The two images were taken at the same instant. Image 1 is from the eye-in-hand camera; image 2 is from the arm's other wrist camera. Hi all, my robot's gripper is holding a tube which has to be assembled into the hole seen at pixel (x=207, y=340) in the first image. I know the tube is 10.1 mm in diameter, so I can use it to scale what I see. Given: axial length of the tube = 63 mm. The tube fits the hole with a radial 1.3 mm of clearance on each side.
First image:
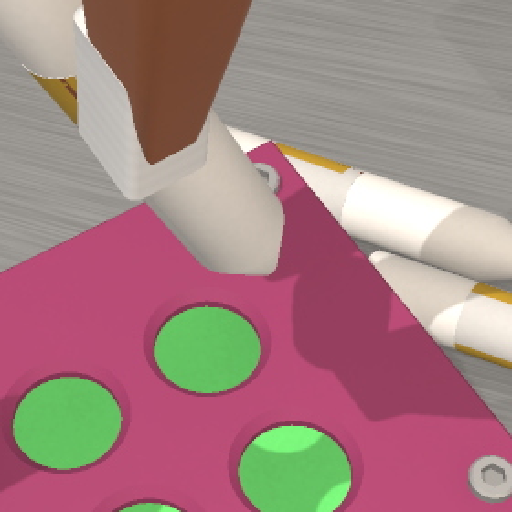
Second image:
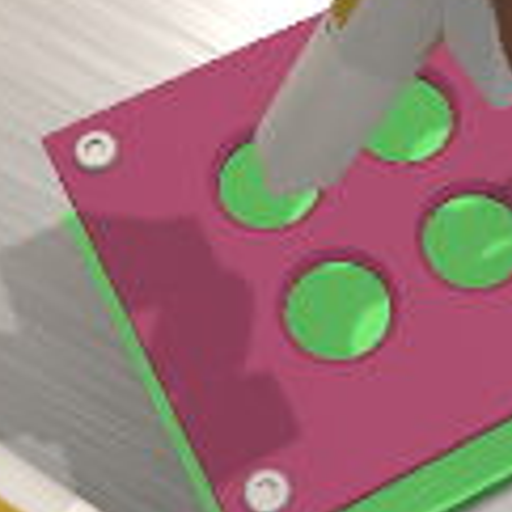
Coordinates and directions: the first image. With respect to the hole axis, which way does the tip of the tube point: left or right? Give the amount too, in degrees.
Right, 20 deg

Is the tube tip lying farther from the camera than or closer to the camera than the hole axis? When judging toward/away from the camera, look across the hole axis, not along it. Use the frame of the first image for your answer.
Closer

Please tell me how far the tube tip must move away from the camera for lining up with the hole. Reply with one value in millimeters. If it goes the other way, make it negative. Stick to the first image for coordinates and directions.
+5.2

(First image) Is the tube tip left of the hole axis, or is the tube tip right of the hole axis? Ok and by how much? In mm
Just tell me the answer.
Right, 6.4 mm

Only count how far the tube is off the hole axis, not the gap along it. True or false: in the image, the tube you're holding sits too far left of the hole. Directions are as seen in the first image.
False

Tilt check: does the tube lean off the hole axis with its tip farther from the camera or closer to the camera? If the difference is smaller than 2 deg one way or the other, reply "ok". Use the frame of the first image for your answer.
Farther

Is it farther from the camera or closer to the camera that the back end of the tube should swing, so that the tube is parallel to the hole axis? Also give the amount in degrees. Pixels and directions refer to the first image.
Farther, 8 deg
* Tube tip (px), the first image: (265, 264)
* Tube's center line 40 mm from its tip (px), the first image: (107, 67)
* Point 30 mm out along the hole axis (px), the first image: (203, 188)
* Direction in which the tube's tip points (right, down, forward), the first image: [0.40, 0.42, 0.81]
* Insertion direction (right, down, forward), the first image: [0.06, 0.57, 0.82]
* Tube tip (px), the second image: (276, 187)
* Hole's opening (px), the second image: (338, 305)
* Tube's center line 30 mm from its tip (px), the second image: (373, 40)
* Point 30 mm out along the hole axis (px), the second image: (329, 216)
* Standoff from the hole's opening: 24.0 mm
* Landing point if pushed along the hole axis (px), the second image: (289, 261)
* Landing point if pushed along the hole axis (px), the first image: (262, 380)
